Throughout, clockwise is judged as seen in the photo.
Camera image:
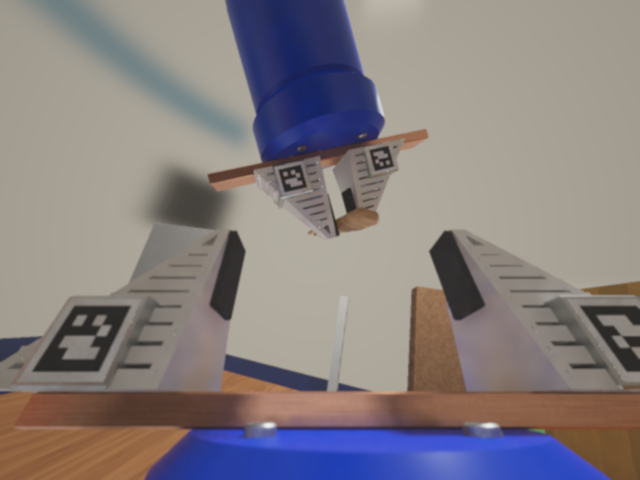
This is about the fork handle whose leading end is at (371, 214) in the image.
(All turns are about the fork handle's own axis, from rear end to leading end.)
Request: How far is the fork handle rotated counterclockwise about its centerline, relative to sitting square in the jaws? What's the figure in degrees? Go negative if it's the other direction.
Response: -29
